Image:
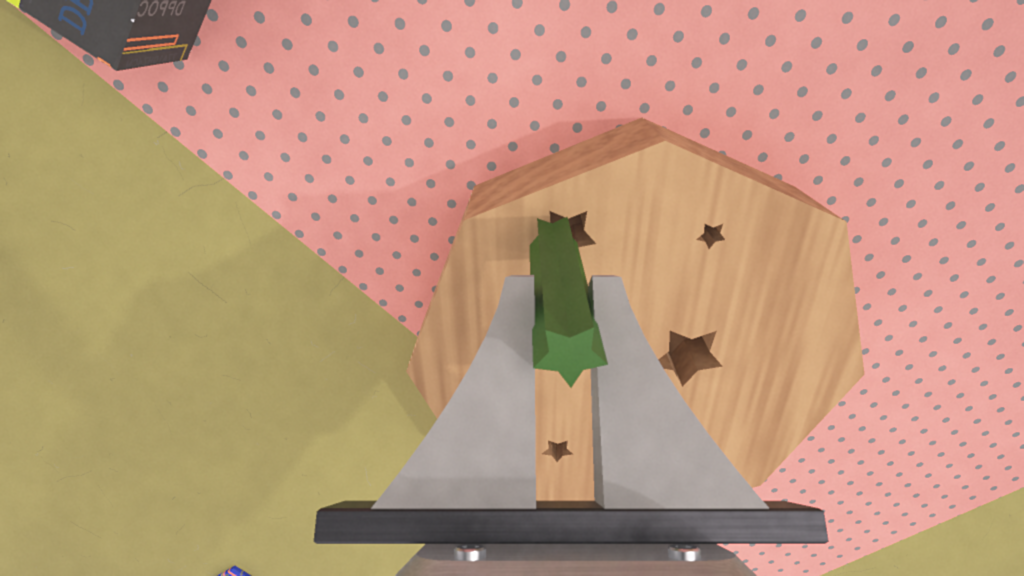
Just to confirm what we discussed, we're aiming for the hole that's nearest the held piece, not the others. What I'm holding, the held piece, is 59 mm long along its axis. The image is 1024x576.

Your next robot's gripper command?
Turn the held piece 4° clockwise, as seen from its tail end. Move the held piece 4 mm right and 1 mm to the far side. Then slide it straight in.
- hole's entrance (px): x=567, y=234
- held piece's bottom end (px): x=552, y=236
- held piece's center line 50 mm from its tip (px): x=566, y=329
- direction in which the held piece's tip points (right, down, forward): [0.00, -0.45, 0.89]
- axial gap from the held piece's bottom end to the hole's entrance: 1 mm
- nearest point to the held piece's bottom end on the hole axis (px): x=567, y=236
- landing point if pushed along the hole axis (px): x=552, y=234
